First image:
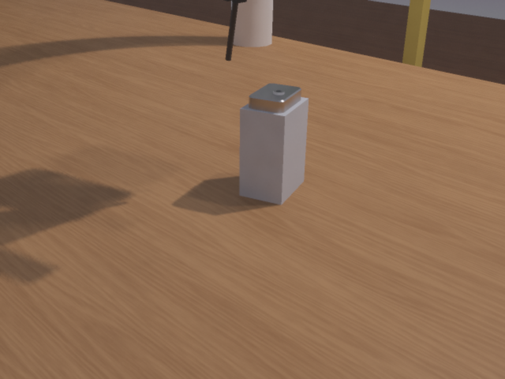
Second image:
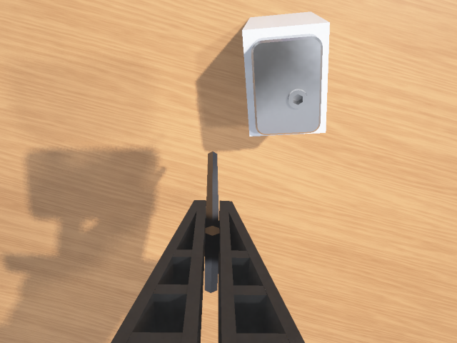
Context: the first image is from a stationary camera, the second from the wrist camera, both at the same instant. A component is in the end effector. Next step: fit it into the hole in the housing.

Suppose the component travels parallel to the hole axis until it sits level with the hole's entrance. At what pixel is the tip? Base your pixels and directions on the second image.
(219, 135)
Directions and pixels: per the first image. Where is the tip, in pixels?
(228, 60)
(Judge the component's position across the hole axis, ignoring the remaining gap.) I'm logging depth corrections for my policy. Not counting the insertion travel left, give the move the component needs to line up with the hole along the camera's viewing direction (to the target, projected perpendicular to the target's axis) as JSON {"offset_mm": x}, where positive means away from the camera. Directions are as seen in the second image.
{"offset_mm": -16.0}
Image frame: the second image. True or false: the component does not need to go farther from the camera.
True
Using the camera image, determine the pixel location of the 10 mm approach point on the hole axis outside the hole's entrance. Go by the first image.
(279, 75)
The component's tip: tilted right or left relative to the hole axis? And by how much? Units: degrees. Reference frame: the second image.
left, 8°
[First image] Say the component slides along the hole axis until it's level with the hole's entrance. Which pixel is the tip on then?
(228, 89)
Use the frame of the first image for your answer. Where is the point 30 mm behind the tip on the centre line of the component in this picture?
(234, 11)
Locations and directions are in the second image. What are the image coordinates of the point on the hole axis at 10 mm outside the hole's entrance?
(300, 108)
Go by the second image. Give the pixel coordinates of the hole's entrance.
(297, 99)
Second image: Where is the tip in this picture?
(212, 155)
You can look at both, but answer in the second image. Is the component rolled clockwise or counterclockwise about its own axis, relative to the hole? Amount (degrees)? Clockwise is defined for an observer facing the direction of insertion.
clockwise, 8°
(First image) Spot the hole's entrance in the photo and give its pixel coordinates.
(278, 91)
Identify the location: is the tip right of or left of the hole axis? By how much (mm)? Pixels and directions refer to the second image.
left, 27.8 mm
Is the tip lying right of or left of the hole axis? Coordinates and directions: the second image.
left
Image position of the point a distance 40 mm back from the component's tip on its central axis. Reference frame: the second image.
(212, 226)
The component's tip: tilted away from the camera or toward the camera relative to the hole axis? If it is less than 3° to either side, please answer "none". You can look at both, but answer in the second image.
none
